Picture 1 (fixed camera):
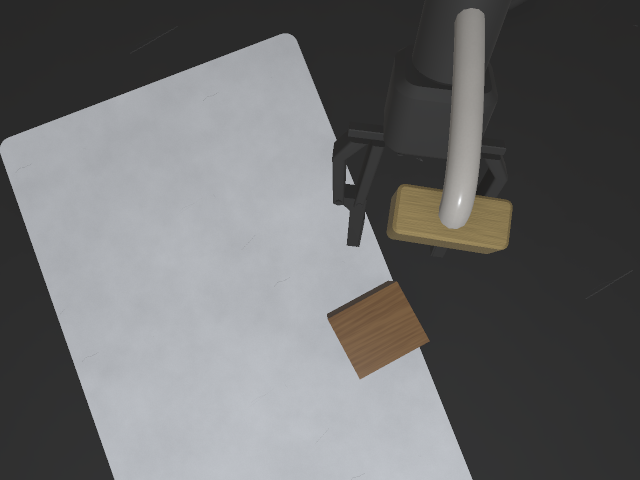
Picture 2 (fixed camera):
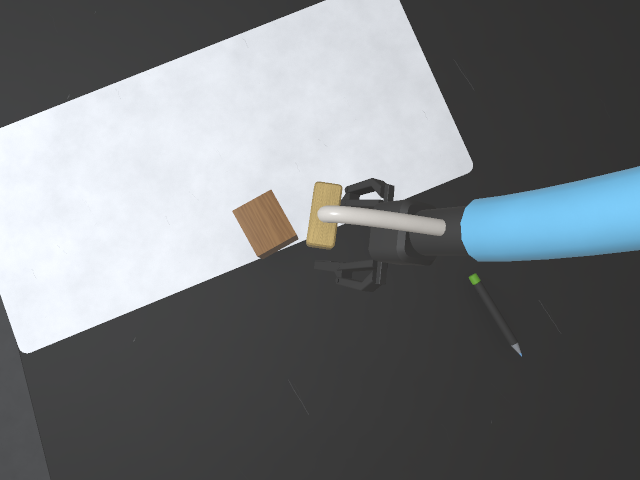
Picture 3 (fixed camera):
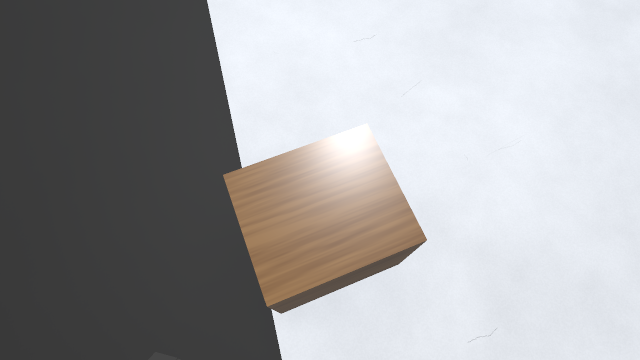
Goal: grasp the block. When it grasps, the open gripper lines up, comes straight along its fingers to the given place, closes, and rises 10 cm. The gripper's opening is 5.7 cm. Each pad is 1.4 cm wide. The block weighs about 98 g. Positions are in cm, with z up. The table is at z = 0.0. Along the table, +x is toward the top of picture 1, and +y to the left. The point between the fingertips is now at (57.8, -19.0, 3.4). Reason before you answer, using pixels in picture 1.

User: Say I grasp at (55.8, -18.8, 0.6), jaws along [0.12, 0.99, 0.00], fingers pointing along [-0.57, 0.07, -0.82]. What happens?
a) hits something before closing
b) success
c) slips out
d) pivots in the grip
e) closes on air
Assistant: Open fingertips: (354, 265) and (420, 273)
Their height above the table: 0.6 cm
Way in: clear.
Between the pads: nothing. They close 0.5 cm to the side of it.
Answer: e
